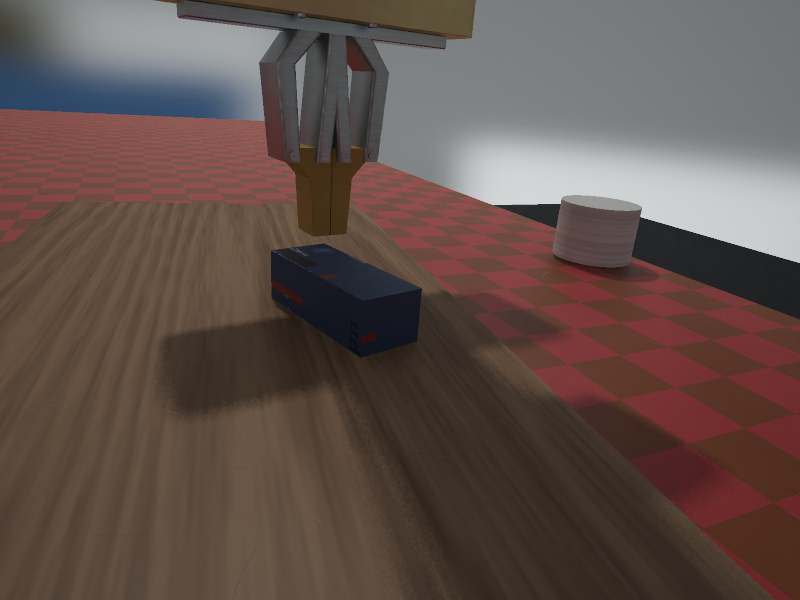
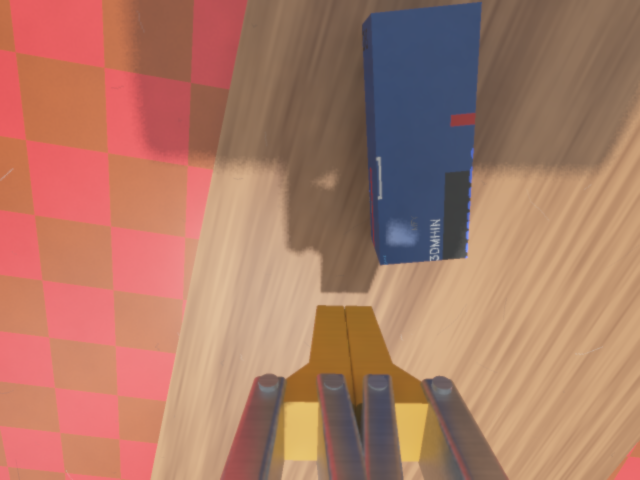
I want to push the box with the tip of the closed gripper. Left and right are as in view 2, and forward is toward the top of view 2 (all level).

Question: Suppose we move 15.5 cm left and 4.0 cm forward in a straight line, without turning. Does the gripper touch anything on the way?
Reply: Yes.
